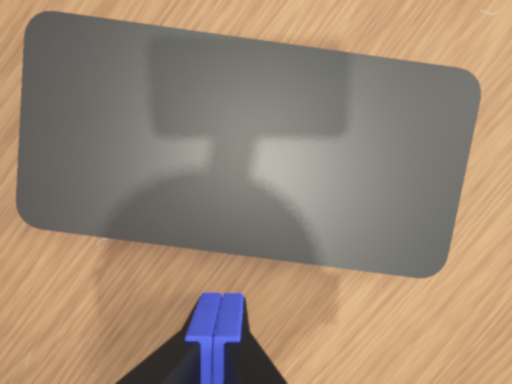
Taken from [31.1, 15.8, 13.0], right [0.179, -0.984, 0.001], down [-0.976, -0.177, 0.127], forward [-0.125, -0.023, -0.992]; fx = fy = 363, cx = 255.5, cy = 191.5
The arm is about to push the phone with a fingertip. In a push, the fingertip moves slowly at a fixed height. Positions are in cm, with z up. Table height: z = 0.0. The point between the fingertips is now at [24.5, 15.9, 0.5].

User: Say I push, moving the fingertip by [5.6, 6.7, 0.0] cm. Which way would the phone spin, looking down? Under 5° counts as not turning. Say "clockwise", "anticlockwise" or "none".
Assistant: clockwise

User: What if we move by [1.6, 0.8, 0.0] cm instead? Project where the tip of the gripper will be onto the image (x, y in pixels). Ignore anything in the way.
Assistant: [206, 278]
